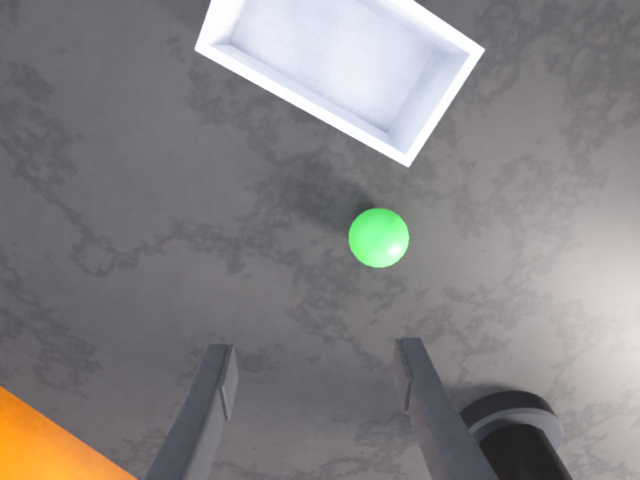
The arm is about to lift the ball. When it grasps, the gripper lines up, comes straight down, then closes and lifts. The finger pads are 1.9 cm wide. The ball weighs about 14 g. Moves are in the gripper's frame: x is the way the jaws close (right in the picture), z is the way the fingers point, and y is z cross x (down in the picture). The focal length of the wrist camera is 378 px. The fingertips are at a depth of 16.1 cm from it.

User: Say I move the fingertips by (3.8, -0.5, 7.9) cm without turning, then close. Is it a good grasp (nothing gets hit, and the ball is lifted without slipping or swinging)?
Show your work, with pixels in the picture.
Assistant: Open fingertips: (320, 254) and (430, 251)
Their height above the table: 2.0 cm
Way in: clear.
The fingers overlap it by 1.5 cm from their tips.
Width at the pads: 3.3 cm
Once gripped, the pads press on it about 10° from head-on.
Weight: about 14 g
Center of mass: (378, 237), 0.8 cm horizontally from the middle of where it's gripped
The pads can hold that.
Answer: Yes.
